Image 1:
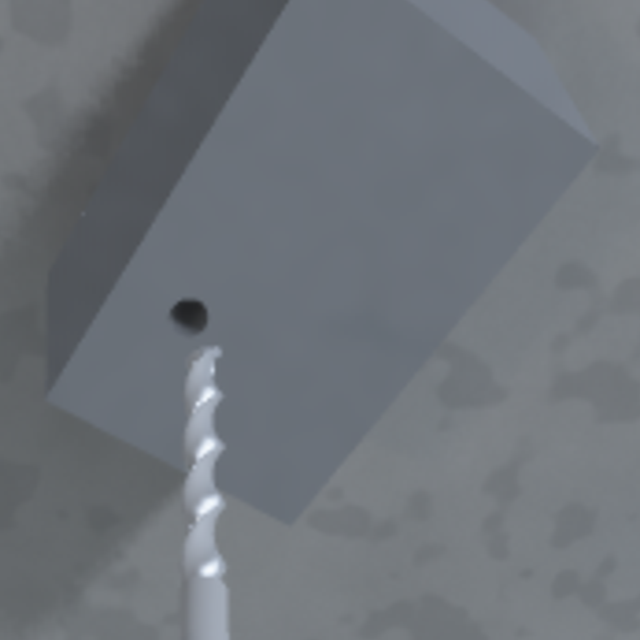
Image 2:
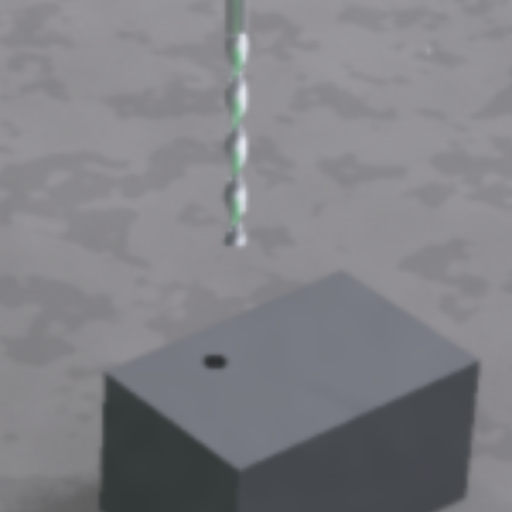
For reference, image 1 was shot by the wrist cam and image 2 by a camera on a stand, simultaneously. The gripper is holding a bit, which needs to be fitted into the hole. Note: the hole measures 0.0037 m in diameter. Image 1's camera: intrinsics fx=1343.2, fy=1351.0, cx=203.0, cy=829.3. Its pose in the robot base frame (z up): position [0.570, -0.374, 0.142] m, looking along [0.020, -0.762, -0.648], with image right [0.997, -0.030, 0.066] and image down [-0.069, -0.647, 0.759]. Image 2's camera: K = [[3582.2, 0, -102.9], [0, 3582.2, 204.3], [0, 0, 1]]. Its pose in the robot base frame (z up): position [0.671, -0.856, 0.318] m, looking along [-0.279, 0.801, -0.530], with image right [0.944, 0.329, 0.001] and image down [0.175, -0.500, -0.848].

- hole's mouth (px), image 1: (188,317)
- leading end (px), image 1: (203,355)
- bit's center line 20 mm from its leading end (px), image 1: (203,485)
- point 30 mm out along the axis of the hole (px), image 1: (211,514)
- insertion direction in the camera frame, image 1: [-0.07, -0.76, 0.65]
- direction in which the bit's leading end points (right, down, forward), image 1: [0.00, -0.71, 0.71]
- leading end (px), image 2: (233,243)
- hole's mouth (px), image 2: (214,361)
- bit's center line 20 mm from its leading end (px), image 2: (235,116)
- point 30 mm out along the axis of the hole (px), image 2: (224,185)
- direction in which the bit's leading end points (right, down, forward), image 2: [0.03, 0.89, 0.45]
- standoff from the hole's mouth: 16.9 mm
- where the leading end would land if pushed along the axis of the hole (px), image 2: (228,340)
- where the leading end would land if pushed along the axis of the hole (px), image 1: (191,255)

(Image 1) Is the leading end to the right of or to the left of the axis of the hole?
right

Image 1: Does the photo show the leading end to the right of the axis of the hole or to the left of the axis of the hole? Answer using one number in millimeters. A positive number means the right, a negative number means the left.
0.9

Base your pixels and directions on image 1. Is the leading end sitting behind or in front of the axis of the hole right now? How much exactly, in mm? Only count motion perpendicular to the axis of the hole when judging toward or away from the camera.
5.9 mm in front

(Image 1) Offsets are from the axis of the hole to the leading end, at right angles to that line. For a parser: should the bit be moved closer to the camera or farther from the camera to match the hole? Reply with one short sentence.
It should be moved farther from the camera.

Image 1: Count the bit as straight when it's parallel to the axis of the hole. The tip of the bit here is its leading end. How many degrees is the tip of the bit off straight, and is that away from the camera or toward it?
5°, away from the camera

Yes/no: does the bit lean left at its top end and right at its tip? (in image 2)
yes

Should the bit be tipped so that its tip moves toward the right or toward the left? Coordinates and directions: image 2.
Its tip should move toward the left.
